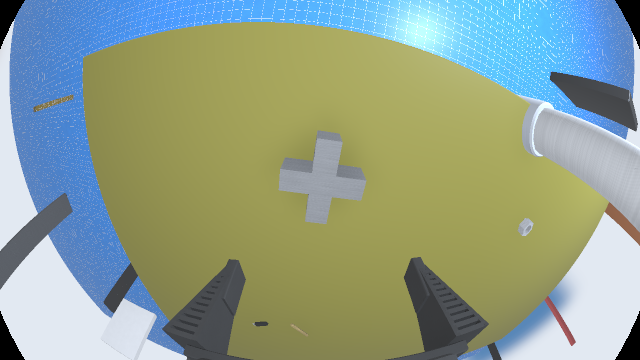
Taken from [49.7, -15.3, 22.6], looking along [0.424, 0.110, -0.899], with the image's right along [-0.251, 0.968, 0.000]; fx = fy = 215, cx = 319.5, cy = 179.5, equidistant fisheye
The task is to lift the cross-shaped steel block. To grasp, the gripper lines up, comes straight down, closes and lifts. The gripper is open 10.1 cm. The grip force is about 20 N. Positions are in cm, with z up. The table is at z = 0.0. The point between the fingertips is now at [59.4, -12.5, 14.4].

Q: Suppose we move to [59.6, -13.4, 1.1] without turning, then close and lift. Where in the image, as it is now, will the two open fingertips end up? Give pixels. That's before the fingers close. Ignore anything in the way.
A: [269, 177] and [359, 176]

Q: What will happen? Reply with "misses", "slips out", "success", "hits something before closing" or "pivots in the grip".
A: hits something before closing

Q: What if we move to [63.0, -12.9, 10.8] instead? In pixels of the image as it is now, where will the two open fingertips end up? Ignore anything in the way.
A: [248, 263] and [369, 264]

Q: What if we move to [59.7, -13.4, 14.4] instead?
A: [229, 269] and [392, 270]

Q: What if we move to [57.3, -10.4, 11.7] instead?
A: [285, 226] and [432, 221]

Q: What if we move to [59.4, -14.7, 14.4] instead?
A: [209, 260] and [375, 265]
